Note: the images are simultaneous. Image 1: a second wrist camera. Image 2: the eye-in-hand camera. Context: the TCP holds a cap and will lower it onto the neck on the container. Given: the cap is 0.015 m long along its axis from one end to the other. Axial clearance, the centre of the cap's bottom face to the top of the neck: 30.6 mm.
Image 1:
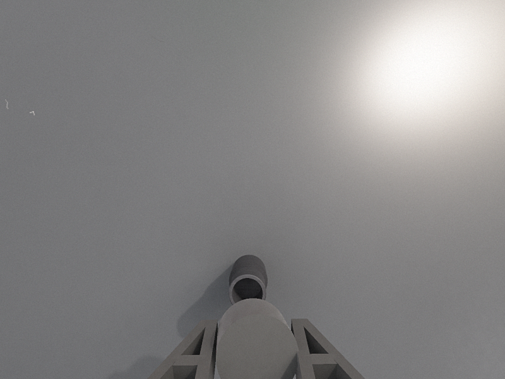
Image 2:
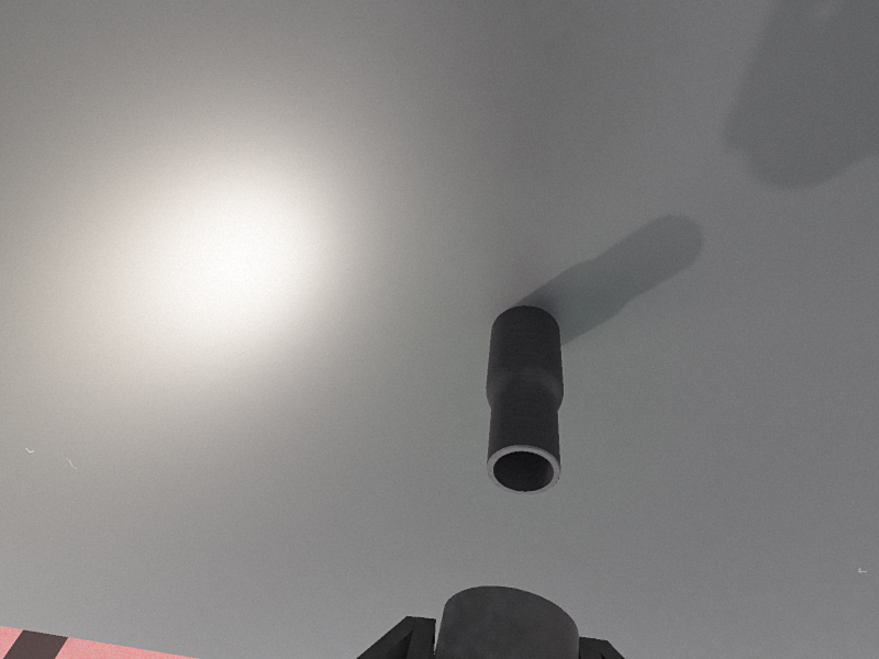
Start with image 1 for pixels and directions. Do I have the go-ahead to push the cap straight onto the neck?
Not yet. Swing the cap's rear end 5 degrees to the left, pivoting on its leading end. Move the cap 1.9 mm to the left and 3.3 mm toward the top of the picture. Then push it straight on.
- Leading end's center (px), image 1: [252, 333]
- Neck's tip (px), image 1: [247, 293]
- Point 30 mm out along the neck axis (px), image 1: [245, 320]
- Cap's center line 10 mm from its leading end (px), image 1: [255, 347]
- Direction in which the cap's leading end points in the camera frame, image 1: [-0.08, 0.08, 0.99]
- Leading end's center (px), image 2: [509, 623]
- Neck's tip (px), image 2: [523, 472]
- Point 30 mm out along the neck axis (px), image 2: [521, 632]
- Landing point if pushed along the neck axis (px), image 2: [514, 458]
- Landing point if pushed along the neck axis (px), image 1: [252, 303]
